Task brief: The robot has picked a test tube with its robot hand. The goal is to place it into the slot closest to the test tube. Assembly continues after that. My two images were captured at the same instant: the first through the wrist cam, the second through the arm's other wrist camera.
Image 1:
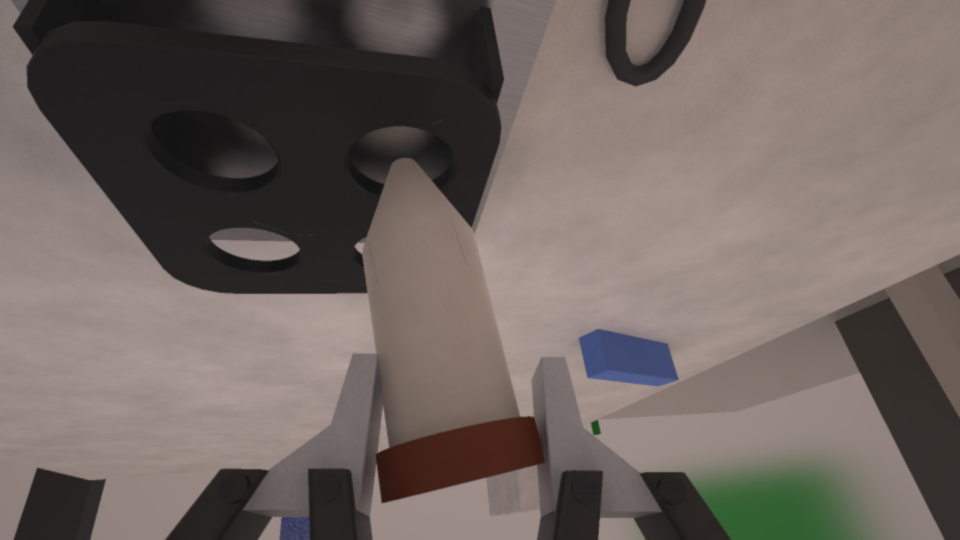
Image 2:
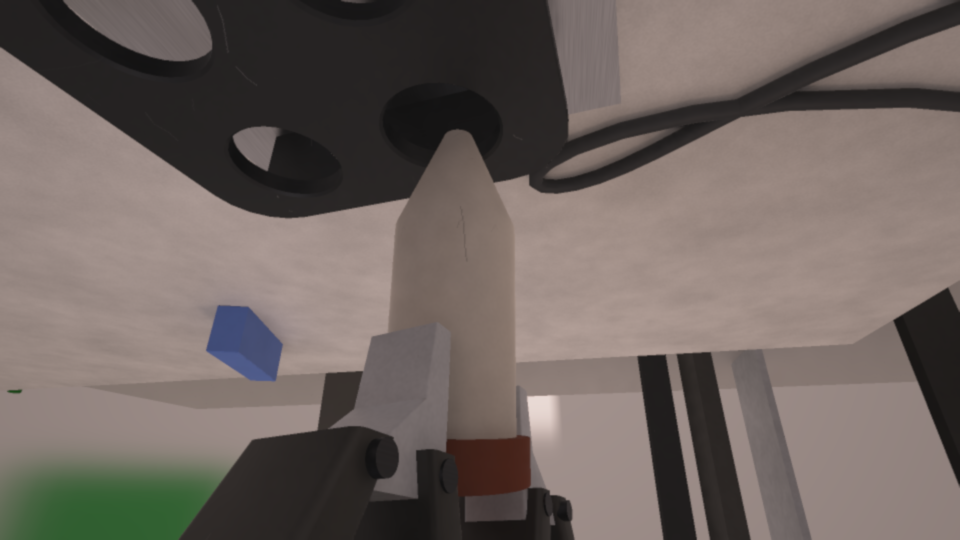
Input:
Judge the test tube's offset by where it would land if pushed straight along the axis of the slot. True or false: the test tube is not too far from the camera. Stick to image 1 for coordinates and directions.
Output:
True

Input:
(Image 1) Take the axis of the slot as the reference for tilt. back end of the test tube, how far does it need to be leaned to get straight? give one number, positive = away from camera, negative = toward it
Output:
-4°

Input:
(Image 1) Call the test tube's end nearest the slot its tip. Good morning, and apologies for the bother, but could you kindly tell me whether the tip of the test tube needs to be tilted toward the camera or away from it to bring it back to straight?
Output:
Away

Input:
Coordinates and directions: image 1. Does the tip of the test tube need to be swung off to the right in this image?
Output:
Yes.

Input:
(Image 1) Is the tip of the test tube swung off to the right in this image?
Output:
No.
